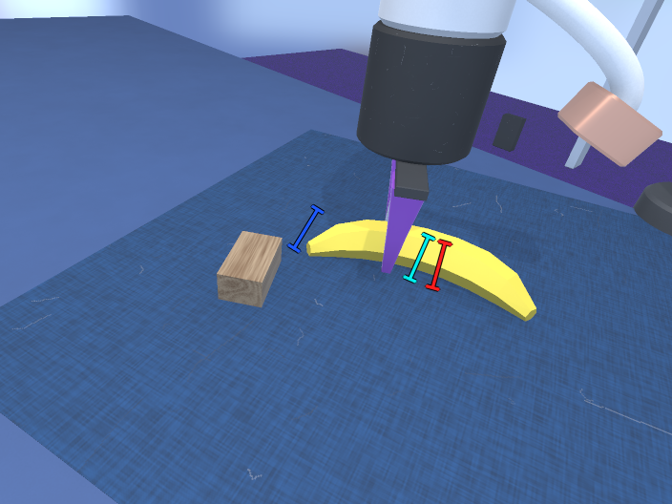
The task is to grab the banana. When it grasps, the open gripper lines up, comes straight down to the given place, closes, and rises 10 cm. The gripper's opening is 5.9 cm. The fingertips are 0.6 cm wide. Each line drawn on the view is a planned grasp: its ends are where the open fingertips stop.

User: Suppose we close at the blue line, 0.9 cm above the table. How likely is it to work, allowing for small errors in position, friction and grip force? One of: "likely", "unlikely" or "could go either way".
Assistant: unlikely
